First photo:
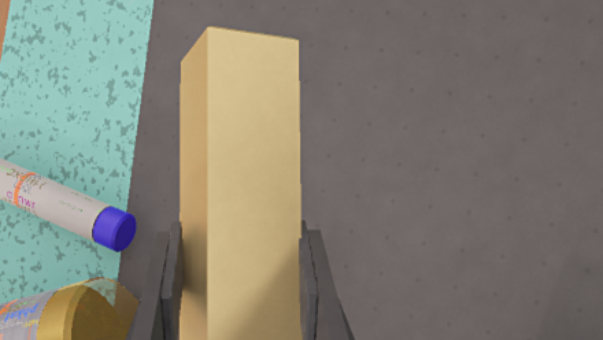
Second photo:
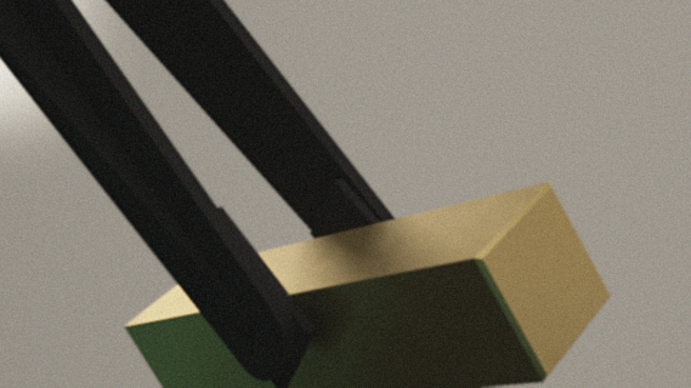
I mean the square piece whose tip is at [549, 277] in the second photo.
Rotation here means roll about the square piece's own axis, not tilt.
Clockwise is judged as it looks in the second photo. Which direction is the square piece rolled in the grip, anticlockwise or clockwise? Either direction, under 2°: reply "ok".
Anticlockwise
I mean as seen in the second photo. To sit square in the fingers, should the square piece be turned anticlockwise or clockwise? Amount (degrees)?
Clockwise, 20°
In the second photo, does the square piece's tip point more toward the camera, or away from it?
Toward
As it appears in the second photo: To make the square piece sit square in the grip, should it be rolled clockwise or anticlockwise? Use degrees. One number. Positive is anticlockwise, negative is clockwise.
-20
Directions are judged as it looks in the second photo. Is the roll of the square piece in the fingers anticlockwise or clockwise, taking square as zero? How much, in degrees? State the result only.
Anticlockwise, 20°
